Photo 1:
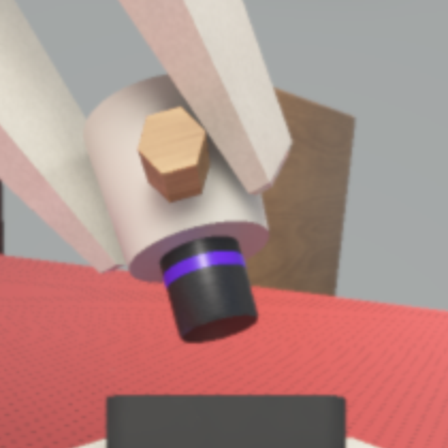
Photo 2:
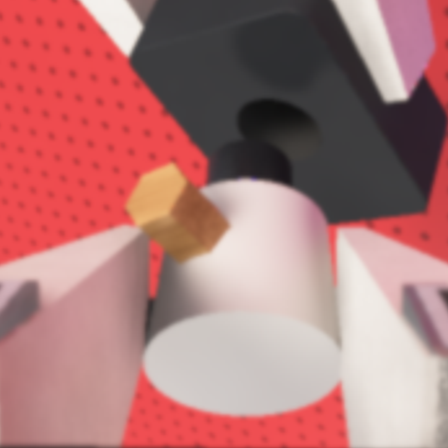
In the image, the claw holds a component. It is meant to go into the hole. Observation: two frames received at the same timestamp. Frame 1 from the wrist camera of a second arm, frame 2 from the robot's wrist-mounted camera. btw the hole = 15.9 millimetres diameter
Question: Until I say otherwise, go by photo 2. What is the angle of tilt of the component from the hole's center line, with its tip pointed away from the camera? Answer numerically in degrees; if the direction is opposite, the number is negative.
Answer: 7
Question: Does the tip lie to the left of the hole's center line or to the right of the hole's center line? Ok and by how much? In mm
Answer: left, 2.5 mm
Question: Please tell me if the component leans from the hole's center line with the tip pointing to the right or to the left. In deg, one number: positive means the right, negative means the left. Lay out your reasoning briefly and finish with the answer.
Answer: Tip at (249,168)
30 mm back along its center line: (245,317)
If it were straight, that would be at (193,317)
The difference has a component of 48.8 px to the right
At about 6.63 px/mm, that's 48.8 / 6.63 = 7.4 mm
Its rear end leans asin(7.4 / 30) = 14° that way, so its tip points to the left
So: -14
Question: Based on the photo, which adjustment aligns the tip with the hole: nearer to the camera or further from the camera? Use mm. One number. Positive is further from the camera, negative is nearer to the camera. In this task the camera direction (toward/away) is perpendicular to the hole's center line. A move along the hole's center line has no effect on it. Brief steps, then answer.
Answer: Photo 2: tip at (249,168), hole at (279,130)
Photo 1: tip at (219,329), hole at (226,406)
Let g be the gap along the axis, d the offset away from photo 2's camera, and s the offset to the right in photo 2
s ≈ -2.5 mm
In photo 2 it looks 7.6 mm out along the axis: 0.78 g + 0.63 d + 0.01 s = 7.6
In photo 1 it looks 13.4 mm out along the axis: 1.0 g - 0.05 d - 0.05 s = 13.4
Solving: g = 13.1 mm, d = -4.1 mm
So: 4.1
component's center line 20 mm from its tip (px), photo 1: (190,221)
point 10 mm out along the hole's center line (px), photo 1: (226,351)
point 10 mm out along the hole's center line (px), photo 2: (263,172)
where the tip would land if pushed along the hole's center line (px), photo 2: (270,111)
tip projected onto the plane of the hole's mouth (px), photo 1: (220,404)
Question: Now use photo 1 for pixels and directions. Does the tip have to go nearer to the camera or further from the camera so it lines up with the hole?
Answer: further
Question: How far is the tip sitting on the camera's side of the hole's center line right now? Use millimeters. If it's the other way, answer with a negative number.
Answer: 4.6
